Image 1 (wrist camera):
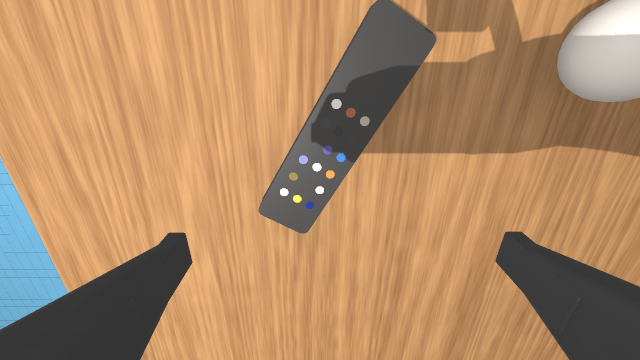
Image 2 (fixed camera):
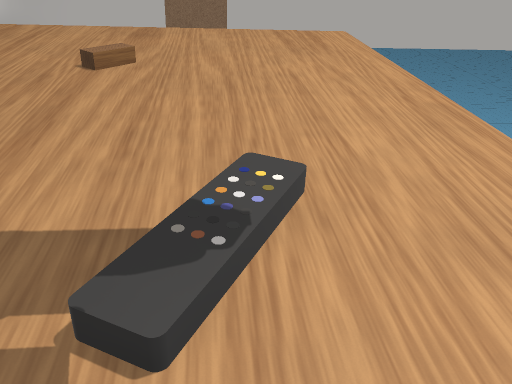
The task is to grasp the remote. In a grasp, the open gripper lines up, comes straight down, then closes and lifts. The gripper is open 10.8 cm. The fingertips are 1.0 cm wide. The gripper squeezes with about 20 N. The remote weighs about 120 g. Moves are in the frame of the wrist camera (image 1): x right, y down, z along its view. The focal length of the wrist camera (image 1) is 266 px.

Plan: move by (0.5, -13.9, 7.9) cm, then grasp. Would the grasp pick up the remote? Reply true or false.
false
